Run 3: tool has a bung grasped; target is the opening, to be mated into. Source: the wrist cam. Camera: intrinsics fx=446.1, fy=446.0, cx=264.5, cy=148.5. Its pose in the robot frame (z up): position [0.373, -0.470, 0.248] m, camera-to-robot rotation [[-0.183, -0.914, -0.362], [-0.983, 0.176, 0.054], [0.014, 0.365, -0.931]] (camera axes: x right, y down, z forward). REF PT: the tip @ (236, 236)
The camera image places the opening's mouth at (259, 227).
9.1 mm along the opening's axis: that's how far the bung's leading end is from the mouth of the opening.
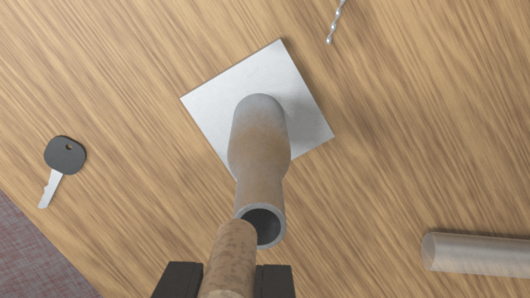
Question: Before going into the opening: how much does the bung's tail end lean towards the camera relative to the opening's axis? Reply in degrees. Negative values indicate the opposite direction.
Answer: 2
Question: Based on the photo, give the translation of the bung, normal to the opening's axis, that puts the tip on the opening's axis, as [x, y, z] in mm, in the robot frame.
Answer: [-3.4, -6.6, 0.0]
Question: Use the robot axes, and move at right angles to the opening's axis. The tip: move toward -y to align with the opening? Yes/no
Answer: Yes
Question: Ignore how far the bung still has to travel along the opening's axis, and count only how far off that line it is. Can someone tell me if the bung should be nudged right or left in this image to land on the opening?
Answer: It should be nudged right.
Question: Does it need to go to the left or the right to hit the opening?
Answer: right
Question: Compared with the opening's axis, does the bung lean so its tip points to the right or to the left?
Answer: Right
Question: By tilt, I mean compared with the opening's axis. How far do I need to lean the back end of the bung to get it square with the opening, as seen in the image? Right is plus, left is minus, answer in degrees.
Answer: 3°
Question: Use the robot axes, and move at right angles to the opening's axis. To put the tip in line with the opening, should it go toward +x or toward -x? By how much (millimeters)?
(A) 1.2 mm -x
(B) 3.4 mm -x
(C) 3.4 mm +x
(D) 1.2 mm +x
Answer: B
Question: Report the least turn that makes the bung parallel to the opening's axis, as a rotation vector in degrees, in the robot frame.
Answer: [2, -2, 0]
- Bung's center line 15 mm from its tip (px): (232, 264)
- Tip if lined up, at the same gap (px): (259, 242)
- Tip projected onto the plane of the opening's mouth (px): (238, 221)
